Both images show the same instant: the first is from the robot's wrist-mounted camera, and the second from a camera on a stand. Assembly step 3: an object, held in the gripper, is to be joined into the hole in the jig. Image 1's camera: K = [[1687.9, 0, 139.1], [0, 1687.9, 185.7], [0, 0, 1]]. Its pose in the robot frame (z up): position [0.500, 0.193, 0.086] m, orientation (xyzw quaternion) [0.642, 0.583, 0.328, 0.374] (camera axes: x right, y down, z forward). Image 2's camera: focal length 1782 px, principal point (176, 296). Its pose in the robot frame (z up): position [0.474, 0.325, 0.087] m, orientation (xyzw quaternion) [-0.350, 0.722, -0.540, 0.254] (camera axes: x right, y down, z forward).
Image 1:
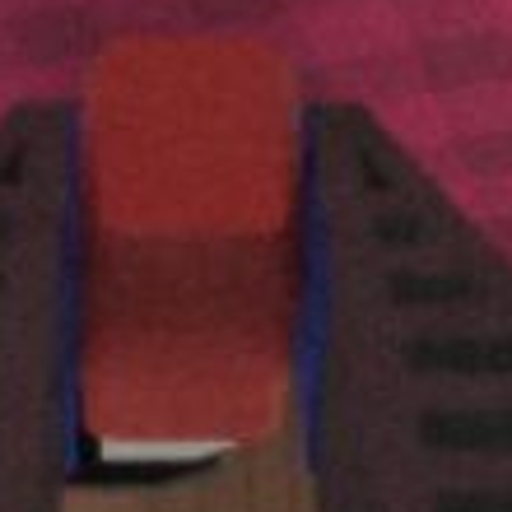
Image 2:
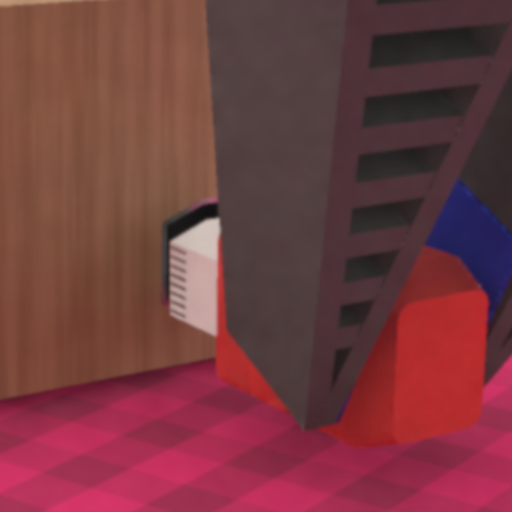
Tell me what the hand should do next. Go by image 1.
Shift the object 3.8 mm to the left. Then push it straight in.
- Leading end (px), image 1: (178, 389)
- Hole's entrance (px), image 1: (137, 414)
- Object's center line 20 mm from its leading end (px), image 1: (183, 292)
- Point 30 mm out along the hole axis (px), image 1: (138, 269)
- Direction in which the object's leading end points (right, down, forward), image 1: [0.00, 0.51, 0.86]
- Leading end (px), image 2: (213, 270)
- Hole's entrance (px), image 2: (211, 255)
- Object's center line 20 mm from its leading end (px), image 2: (305, 309)
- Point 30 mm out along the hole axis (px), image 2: (349, 312)
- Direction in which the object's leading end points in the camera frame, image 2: [-0.54, -0.25, 0.81]
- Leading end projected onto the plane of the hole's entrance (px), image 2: (188, 259)
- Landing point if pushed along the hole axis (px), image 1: (177, 414)
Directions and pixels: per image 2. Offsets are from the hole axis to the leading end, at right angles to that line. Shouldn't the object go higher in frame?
Yes
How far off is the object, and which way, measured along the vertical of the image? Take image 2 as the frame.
1.7 mm toward the bottom
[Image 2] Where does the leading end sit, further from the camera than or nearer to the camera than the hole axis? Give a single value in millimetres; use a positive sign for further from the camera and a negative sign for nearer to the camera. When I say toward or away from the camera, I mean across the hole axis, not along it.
-3.4
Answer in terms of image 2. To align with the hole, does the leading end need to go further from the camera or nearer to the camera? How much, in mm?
3.4 mm further
